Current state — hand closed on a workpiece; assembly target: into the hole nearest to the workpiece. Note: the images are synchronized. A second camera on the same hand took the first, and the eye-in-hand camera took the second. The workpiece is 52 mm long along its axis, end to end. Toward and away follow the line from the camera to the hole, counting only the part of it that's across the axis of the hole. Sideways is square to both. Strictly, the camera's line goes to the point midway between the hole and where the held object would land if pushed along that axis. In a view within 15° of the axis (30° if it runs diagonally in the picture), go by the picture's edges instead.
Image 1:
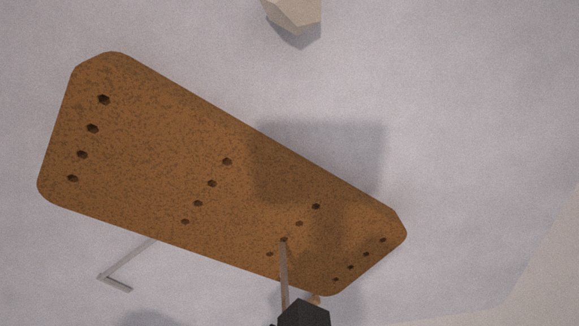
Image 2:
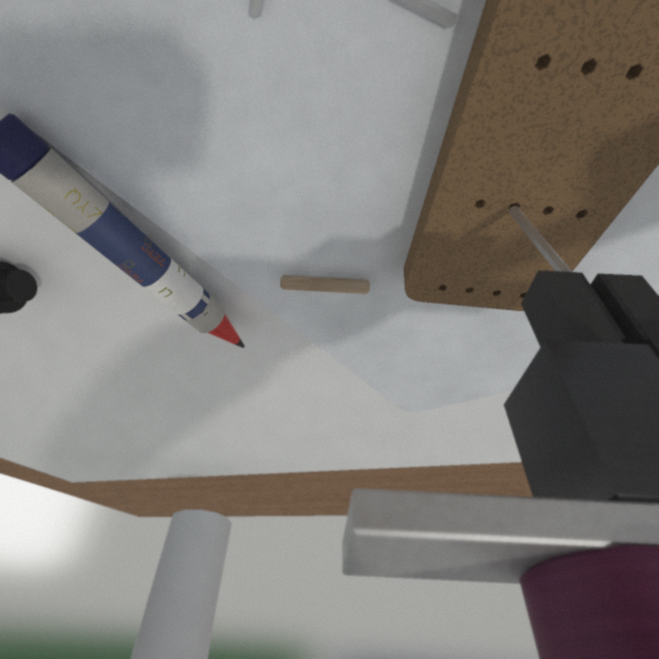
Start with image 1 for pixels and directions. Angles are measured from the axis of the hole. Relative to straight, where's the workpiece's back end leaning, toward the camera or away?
It's leaning toward the camera.

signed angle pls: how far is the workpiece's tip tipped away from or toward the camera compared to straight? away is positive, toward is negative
+12°

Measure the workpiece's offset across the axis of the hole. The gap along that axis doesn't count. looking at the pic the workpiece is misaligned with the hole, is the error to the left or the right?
to the left
